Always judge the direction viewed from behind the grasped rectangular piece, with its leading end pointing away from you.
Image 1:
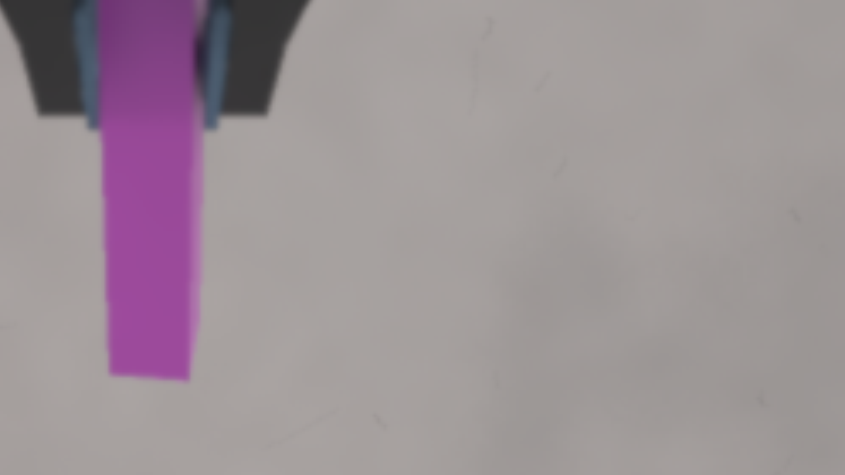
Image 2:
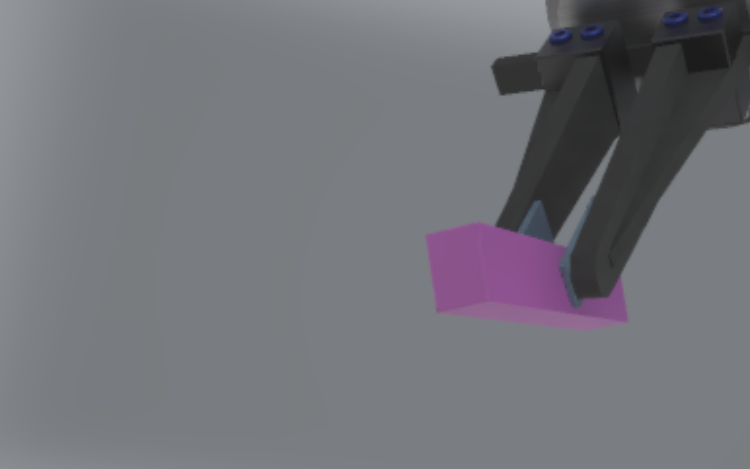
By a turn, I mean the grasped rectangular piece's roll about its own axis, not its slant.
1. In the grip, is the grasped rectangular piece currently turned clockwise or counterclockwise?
Clockwise
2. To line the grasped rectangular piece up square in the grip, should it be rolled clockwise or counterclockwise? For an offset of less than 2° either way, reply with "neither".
Counterclockwise
